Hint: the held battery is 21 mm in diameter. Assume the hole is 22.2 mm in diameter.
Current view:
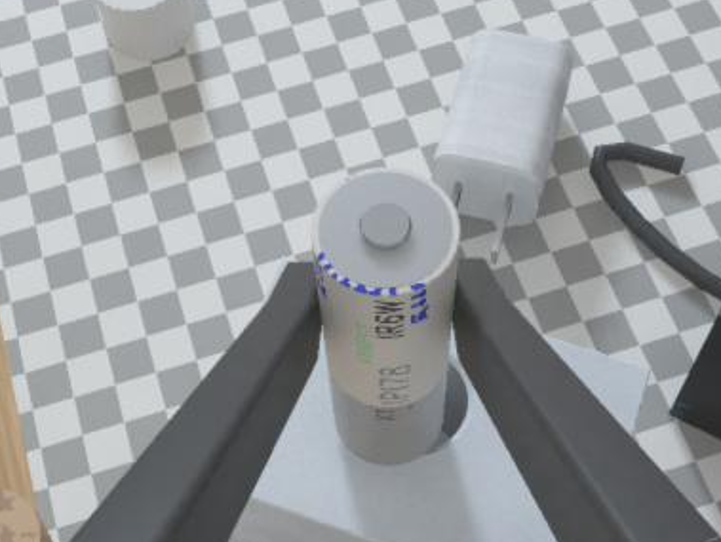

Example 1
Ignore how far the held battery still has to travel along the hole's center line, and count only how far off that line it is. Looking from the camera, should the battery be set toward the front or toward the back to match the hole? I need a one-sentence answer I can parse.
It should be set toward the back.
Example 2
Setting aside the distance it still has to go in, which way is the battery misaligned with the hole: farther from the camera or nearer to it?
Nearer
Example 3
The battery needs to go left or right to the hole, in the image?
Right
